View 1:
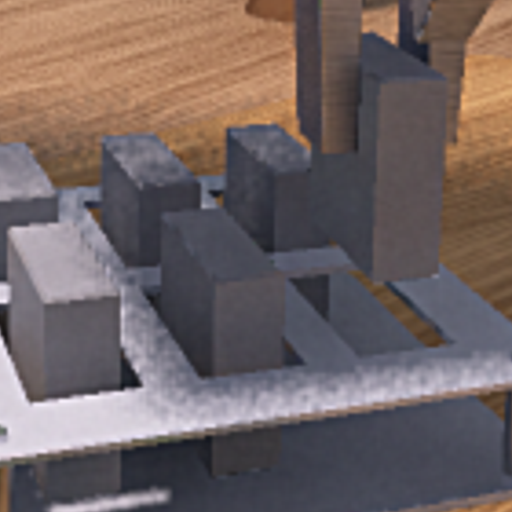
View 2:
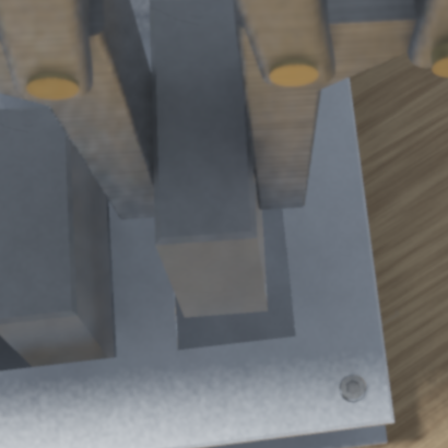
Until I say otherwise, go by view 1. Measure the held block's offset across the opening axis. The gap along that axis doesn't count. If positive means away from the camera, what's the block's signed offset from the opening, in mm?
-1.5 mm
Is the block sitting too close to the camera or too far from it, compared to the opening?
Too close
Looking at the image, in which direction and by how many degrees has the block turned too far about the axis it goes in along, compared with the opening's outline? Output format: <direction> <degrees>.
clockwise 2.1
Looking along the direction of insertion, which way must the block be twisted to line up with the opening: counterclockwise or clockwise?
counterclockwise
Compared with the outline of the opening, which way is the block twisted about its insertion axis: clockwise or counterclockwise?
It's twisted clockwise.
